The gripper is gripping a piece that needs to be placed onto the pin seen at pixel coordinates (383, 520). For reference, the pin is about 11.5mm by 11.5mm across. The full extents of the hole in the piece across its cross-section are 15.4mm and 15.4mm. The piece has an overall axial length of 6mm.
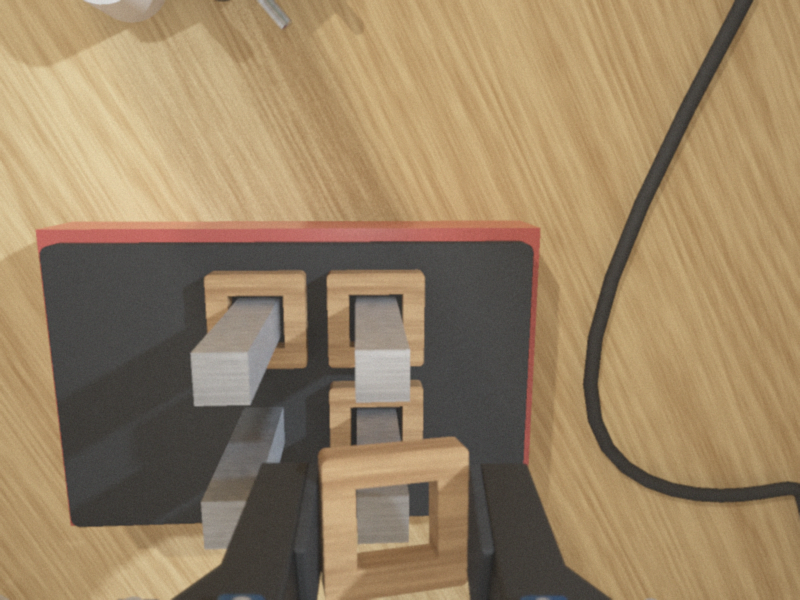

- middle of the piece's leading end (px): (390,510)
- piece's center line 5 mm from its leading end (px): (396,521)
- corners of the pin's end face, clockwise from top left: (356,497), (409,495), (408,542), (357,544)
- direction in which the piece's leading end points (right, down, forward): [-0.23, -0.11, 0.97]
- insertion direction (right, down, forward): [-0.07, -0.21, 0.97]
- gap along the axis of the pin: 16.2 mm
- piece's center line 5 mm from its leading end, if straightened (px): (391,524)
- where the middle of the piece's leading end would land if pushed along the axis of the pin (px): (386,470)

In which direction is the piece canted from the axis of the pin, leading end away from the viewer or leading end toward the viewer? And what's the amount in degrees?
away, 5 degrees

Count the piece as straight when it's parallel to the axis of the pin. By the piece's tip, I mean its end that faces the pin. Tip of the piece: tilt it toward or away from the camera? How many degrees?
Toward, 5°

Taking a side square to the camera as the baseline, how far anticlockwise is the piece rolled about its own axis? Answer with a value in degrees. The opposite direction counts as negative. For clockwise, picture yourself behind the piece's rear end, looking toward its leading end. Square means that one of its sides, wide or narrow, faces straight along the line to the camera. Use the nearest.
-25

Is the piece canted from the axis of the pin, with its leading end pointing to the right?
no

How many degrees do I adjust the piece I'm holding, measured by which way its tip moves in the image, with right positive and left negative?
10°

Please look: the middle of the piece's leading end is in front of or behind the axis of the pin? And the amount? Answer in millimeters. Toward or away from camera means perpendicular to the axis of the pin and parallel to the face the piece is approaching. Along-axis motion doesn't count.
in front, 11.9 mm

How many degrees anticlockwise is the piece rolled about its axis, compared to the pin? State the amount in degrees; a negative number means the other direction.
0

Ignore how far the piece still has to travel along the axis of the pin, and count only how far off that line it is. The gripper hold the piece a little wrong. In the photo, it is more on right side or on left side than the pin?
Right side

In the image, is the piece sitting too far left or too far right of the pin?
Right
